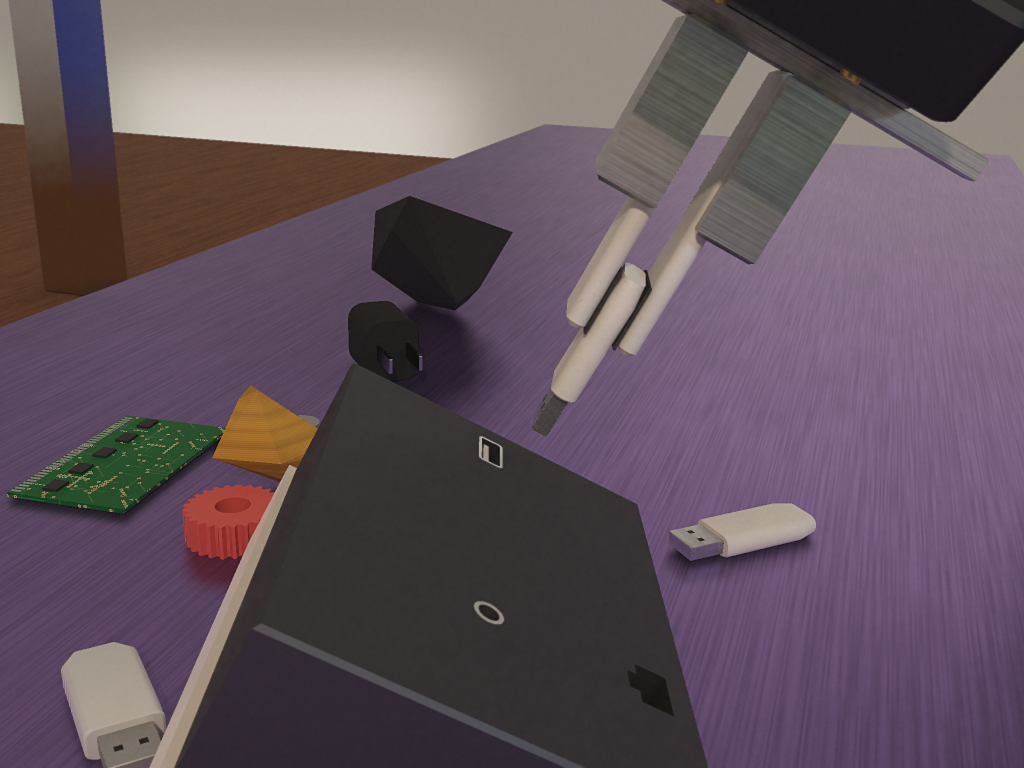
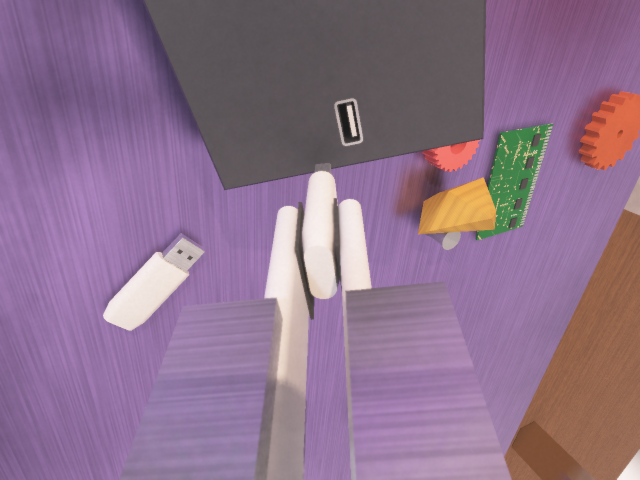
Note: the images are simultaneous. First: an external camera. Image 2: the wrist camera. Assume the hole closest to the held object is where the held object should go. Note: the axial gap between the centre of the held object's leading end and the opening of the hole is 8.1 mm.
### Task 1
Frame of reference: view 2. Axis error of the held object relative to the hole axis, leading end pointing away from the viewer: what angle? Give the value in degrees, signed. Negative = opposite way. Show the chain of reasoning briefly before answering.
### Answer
If it were straight, the held object would be seen about 30° from end-on
It's seen about 24° from end-on
Its back end leans 30 - 24 = 6° toward the viewer, so its leading end points away from the viewer
So: 6

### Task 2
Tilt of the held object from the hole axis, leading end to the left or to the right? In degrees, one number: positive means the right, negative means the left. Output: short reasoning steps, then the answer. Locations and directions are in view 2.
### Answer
Leading end at (325, 181)
30 mm back along its center line: (322, 232)
If it were straight, that would be at (325, 242)
The difference has a component of 1.8 px to the left
At about 4.07 px/mm, that's 1.8 / 4.07 = 0.4 mm
Its back end leans asin(0.4 / 30) = 1° that way, so its leading end points to the right
So: 1

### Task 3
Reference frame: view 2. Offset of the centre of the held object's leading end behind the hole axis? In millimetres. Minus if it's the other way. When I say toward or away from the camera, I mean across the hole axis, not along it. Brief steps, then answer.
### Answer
View 2: leading end at (325, 181), hole at (349, 123)
View 1: leading end at (540, 423), hole at (490, 452)
Let g be the gap along the axis, d the offset away from view 2's camera, and s the offset to the right in view 2
s ≈ -8.2 mm
In view 2 it looks 16.1 mm out along the axis: 0.38 g + 0.92 d + 0.08 s = 16.1
In view 1 it looks 13.0 mm out along the axis: 0.93 g + 0.36 d - 0.02 s = 13.0
Solving: g = 8.0 mm, d = 14.9 mm
So: 14.9

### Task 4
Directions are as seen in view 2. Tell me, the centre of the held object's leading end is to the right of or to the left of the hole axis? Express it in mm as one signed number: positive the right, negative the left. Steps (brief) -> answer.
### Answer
Leading end at (325, 181), hole at (349, 123)
Gap along the axis ≈ 8.1 mm
Pushed straight in, it lands at (325, 169)
Its miss has a component of 26.5 px to the left
Scale that way ≈ 3.23 px/mm
Offset = 26.5 / 3.23 = 8.2 mm
So: -8.2

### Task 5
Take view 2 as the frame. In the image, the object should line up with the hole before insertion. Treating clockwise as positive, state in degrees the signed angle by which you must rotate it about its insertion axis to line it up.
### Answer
-5°

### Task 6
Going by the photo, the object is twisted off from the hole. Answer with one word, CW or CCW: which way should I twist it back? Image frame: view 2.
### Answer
CCW
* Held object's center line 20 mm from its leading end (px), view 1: (579, 361)
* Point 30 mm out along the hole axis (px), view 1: (550, 350)
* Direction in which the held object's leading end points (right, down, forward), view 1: [-0.48, 0.79, 0.39]
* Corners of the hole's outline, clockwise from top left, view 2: (336, 104), (353, 100), (360, 140), (344, 143)
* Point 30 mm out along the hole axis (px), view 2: (355, 171)
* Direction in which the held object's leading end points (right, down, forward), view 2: [0.02, -0.53, 0.85]
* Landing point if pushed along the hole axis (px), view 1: (525, 448)
